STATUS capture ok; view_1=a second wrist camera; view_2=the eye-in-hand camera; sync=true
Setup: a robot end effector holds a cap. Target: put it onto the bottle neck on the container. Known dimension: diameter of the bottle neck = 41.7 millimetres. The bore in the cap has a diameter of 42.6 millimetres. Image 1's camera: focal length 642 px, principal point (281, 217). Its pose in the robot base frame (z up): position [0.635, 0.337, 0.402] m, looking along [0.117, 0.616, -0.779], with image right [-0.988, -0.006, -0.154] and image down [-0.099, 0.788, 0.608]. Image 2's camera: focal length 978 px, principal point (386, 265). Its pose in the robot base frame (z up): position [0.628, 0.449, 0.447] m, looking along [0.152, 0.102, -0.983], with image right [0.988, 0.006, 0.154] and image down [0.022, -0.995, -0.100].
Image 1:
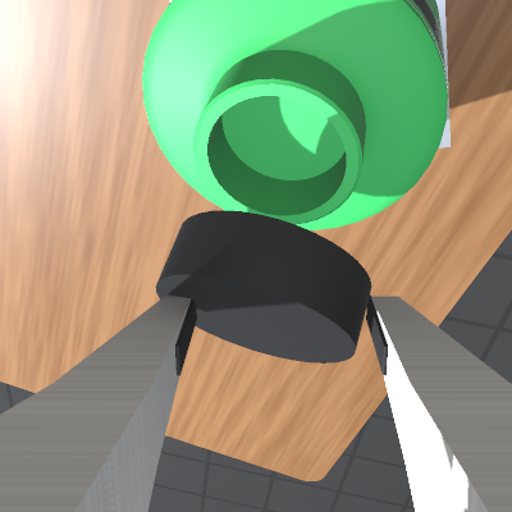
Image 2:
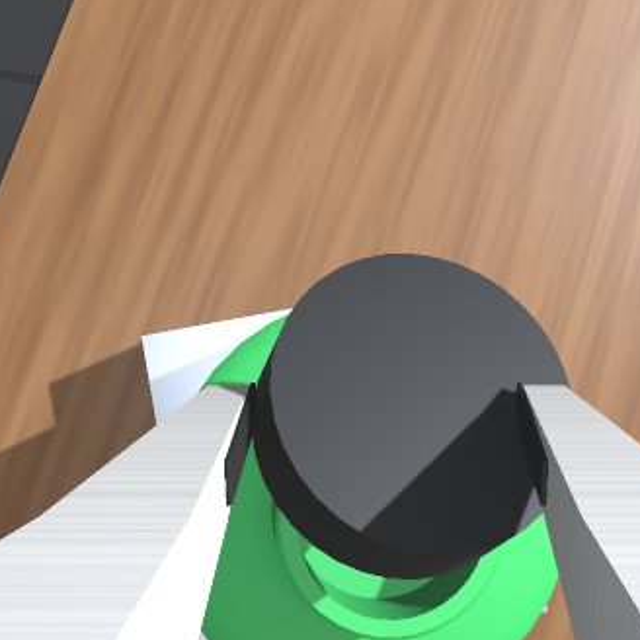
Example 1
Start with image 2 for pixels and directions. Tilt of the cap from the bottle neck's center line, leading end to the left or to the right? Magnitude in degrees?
left, 9 deg
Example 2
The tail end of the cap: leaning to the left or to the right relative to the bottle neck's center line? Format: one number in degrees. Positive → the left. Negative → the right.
-9
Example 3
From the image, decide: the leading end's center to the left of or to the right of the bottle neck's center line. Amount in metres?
left, 0.0024 m
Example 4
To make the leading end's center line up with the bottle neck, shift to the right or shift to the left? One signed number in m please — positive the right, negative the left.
0.0024
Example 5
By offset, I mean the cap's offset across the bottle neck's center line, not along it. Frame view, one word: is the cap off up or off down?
up
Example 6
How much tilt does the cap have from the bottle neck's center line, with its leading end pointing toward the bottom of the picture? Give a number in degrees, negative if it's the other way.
23
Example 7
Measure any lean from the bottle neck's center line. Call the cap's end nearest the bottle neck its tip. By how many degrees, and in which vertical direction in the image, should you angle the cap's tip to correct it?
23° up
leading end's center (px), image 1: (274, 262)
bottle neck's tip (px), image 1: (275, 159)
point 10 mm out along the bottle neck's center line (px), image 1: (269, 183)
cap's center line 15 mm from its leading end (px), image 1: (254, 321)
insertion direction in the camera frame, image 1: [0.15, -0.61, 0.78]
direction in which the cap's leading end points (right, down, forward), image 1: [0.29, -0.85, 0.44]
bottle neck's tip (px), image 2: (394, 520)
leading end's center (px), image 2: (397, 428)
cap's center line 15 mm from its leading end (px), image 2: (427, 393)
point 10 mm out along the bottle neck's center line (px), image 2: (403, 529)
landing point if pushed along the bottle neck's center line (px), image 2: (380, 422)
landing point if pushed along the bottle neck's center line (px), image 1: (285, 216)
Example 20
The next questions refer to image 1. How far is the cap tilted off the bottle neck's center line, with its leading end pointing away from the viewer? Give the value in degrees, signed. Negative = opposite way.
-25
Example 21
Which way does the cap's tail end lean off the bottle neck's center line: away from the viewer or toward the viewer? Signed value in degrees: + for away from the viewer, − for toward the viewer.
25
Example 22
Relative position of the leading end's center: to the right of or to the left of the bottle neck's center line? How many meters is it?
right, 0.0060 m
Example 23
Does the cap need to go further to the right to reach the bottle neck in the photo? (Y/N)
N
